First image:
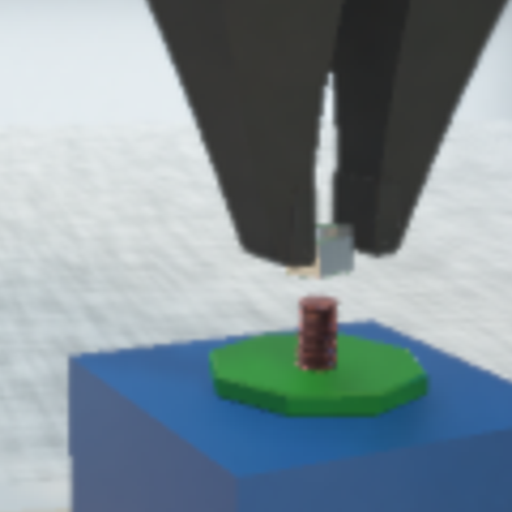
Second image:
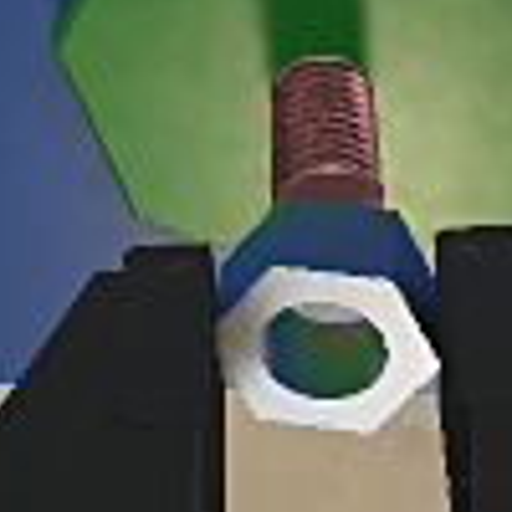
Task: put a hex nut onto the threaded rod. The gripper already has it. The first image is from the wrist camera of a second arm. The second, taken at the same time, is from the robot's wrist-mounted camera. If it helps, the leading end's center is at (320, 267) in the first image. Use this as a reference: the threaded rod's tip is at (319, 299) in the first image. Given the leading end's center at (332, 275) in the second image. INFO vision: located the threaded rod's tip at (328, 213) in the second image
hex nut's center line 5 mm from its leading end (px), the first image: (318, 242)
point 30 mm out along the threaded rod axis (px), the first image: (325, 143)
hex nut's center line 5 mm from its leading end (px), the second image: (325, 330)
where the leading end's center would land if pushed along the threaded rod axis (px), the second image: (328, 212)
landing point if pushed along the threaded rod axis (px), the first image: (318, 299)
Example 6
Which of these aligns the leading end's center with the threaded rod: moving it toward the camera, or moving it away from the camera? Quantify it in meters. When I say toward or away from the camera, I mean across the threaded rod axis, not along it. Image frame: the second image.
0.000 m
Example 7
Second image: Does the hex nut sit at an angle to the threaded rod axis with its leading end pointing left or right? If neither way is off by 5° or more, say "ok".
right
